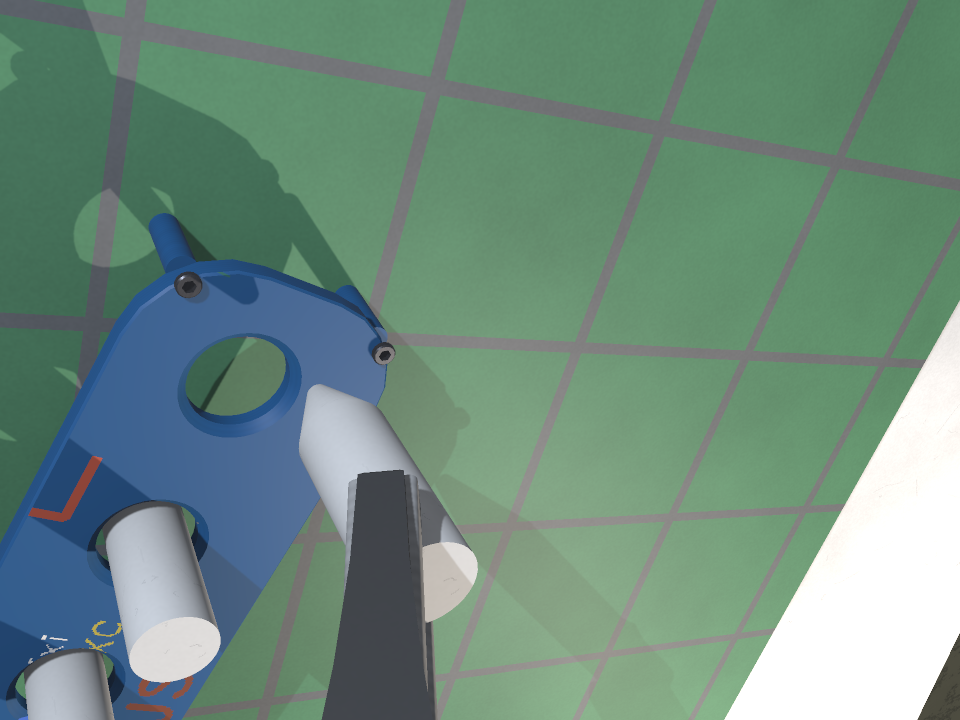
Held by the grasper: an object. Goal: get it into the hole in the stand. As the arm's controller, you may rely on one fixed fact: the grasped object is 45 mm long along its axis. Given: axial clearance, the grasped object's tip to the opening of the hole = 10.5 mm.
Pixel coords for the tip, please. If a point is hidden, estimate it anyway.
x=317, y=393
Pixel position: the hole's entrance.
x=241, y=386
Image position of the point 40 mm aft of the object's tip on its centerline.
x=414, y=560
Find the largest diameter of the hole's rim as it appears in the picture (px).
107 px
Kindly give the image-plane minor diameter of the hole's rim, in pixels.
84 px
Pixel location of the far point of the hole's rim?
x=259, y=423
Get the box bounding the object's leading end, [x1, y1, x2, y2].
[307, 384, 327, 402]
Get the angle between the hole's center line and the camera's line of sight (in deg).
36 degrees
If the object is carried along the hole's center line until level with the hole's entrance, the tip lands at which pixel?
x=299, y=358
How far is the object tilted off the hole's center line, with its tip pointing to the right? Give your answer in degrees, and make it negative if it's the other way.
-1
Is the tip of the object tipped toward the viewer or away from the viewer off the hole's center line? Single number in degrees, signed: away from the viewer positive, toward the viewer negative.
0
